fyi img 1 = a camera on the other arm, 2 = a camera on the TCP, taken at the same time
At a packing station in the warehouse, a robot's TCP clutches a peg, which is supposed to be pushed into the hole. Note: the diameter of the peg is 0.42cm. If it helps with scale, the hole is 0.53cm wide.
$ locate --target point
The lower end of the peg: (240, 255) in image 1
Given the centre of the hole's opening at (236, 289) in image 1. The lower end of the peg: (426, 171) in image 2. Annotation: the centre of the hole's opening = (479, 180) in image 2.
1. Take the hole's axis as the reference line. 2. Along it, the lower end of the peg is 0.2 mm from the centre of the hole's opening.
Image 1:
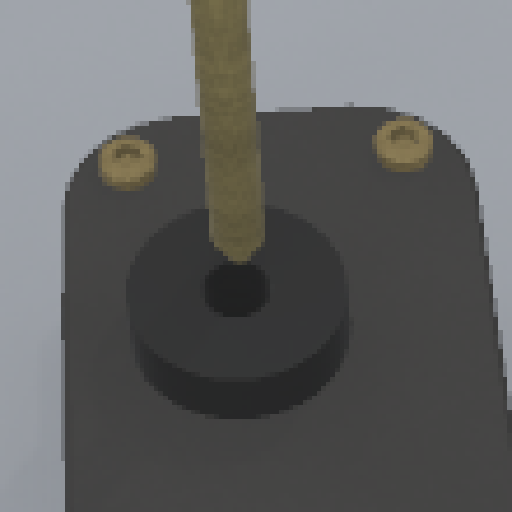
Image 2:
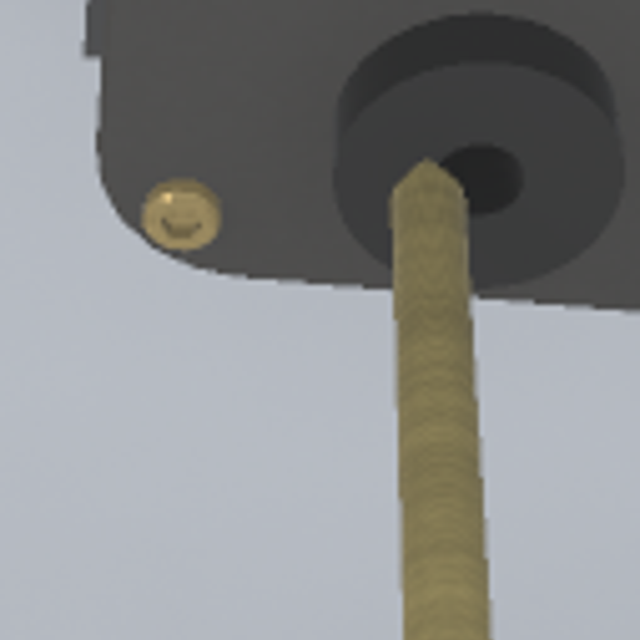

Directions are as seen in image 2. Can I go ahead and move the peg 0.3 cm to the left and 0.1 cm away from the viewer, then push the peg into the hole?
Not yet. That move goes the wrong way. Move the peg 0.3 cm to the right and 0.1 cm away from the viewer. Then guide it straight in.
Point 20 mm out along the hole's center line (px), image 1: (221, 109)
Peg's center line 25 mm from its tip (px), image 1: (220, 28)
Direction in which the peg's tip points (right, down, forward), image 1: [0.10, 0.81, 0.58]
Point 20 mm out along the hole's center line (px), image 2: (496, 428)
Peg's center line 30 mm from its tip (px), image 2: (444, 567)
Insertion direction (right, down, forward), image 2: [-0.02, -0.66, 0.75]
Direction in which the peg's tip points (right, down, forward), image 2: [-0.02, -0.66, 0.75]
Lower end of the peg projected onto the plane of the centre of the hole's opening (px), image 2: (426, 169)
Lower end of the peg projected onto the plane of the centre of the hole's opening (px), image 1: (240, 256)
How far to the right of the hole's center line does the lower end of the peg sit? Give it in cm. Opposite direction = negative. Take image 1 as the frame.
0.0
